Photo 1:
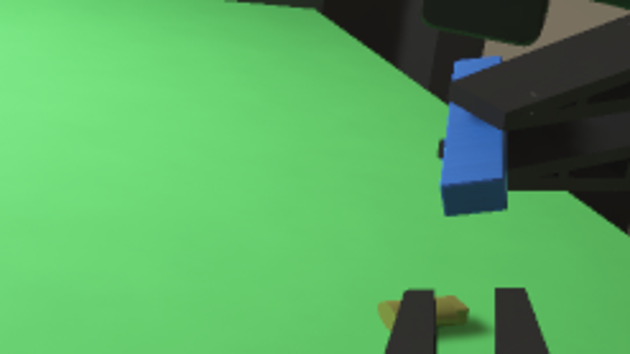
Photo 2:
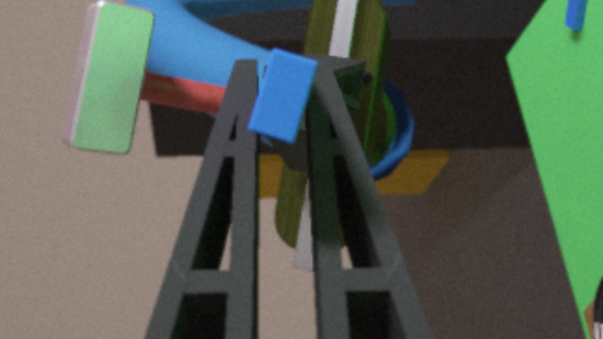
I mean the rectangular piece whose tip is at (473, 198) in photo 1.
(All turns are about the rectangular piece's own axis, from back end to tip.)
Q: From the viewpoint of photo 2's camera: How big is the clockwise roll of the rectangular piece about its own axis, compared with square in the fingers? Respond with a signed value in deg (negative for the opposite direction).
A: 18
